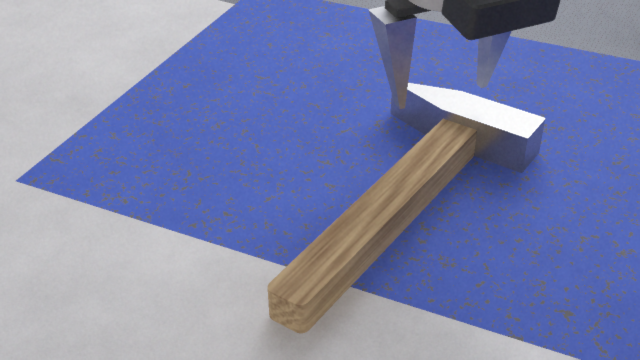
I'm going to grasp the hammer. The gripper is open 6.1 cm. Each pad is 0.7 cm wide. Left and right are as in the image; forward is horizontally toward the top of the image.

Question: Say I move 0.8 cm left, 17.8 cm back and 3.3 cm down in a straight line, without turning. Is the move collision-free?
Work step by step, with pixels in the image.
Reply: Path of the gripper's tip: (441, 96) to (460, 319)
Height above the table: 4.3 cm to 1.0 cm
Nothing is in the way.
Answer: Yes.
